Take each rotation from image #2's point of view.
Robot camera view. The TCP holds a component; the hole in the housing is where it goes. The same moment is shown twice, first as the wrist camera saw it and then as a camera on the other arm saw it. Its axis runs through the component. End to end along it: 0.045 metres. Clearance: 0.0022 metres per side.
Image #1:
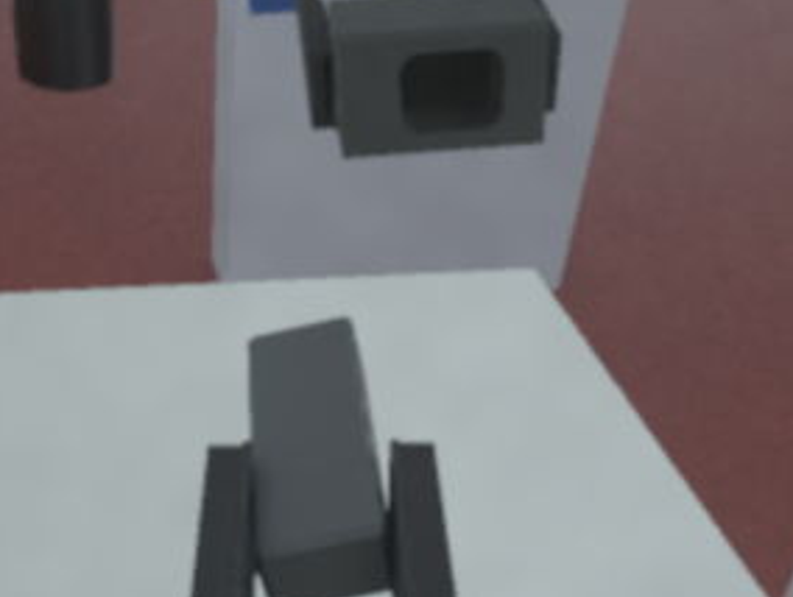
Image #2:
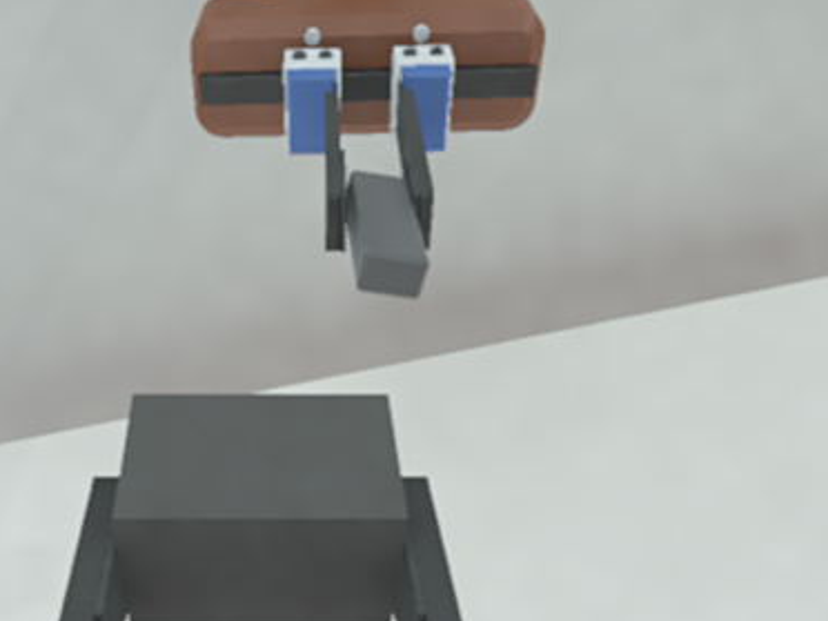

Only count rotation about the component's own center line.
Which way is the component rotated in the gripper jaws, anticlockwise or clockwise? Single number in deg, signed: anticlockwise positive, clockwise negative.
-12

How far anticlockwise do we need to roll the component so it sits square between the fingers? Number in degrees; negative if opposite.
12

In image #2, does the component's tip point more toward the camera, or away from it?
toward

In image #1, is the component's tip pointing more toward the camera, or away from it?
away
